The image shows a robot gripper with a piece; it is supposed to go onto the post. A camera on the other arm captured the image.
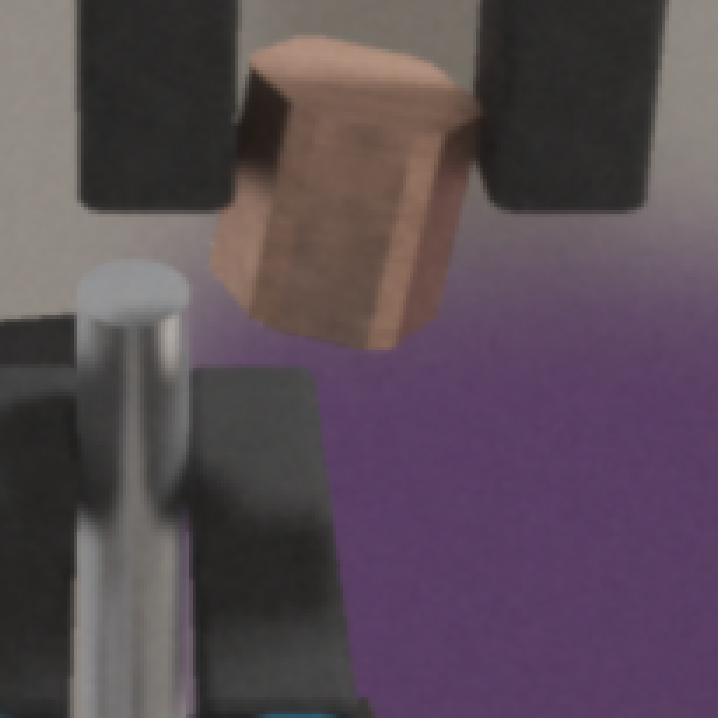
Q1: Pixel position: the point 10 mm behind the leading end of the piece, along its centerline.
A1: (352, 144)
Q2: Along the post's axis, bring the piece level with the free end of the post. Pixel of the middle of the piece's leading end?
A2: (317, 364)
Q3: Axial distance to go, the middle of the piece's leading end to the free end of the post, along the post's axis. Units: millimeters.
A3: 5.6 mm
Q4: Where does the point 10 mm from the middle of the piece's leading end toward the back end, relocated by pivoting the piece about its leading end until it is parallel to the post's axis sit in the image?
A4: (326, 149)
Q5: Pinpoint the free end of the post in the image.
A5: (133, 291)
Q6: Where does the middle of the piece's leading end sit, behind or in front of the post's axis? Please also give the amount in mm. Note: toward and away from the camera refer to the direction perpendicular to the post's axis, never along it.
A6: in front, 7.2 mm
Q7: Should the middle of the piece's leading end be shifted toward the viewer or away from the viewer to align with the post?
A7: away
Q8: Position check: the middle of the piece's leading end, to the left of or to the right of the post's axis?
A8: right
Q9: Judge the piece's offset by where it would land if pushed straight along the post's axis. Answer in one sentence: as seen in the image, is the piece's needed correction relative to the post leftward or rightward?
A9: Its needed correction is leftward.
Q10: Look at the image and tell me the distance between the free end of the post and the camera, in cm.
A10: 12.3 cm
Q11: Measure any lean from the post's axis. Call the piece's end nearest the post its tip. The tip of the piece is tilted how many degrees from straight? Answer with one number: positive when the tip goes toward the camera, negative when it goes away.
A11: +7°
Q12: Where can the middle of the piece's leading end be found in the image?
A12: (320, 289)
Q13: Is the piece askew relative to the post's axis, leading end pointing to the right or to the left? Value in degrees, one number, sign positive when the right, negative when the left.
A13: -10
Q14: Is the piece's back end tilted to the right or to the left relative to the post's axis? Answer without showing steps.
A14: right
